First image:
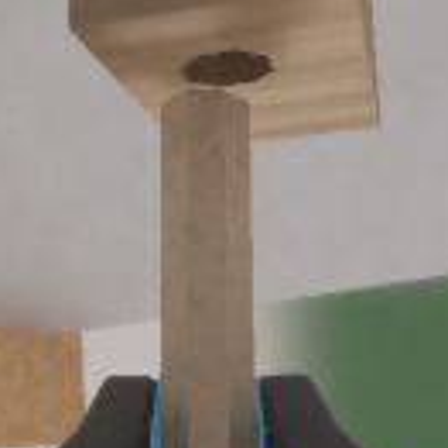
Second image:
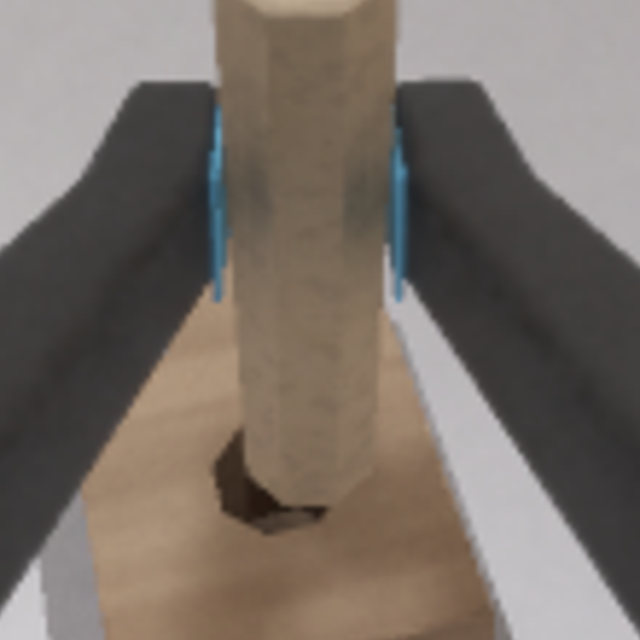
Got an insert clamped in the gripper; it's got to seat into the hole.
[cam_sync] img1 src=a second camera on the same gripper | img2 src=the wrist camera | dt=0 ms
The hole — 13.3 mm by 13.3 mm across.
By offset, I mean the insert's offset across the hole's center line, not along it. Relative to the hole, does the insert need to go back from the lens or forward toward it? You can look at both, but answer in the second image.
Back from the lens, 1.3 mm.
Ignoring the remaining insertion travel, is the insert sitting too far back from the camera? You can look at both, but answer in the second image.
No.
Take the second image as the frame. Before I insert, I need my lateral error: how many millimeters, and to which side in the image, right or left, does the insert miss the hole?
3.5 mm, right
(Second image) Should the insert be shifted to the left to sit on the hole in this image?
Yes
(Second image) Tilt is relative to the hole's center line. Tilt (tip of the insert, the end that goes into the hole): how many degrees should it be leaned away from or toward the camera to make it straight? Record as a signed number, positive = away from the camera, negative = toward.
-5.8°
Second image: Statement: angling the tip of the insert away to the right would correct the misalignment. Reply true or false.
true
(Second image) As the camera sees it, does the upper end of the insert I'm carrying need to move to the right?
No
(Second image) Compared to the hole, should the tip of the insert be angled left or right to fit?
Right.
